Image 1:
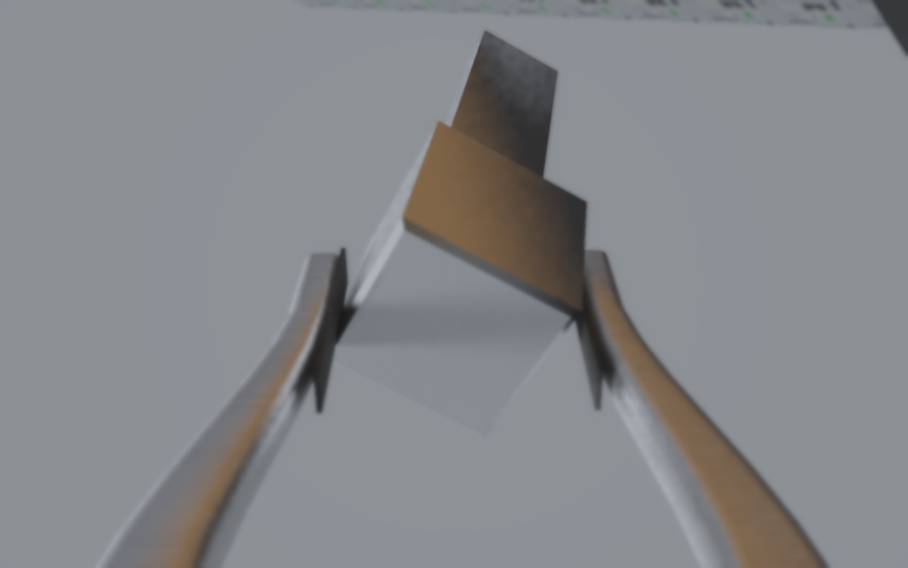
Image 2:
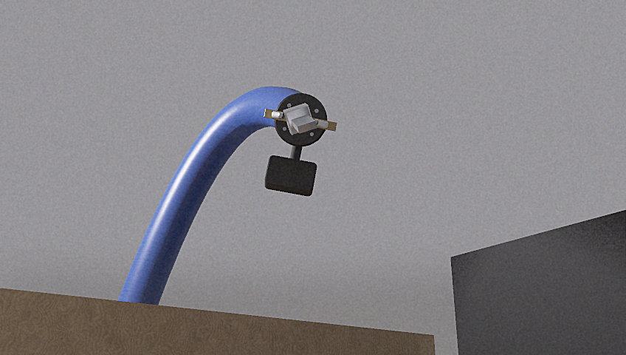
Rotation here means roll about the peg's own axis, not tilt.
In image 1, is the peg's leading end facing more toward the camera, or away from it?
Away

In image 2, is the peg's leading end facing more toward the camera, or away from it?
Toward

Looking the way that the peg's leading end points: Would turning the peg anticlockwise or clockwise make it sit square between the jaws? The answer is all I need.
Anticlockwise
